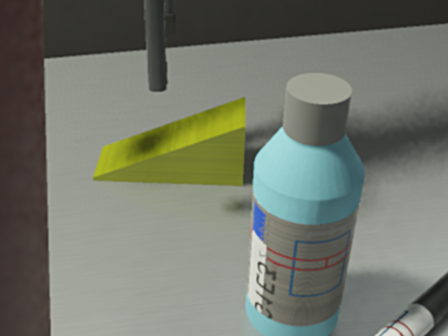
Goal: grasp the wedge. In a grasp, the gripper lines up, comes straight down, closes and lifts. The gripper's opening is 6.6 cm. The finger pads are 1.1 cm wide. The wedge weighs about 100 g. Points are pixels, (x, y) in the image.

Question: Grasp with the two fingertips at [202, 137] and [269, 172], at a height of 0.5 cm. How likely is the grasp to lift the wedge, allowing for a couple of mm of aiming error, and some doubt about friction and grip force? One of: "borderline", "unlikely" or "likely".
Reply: unlikely
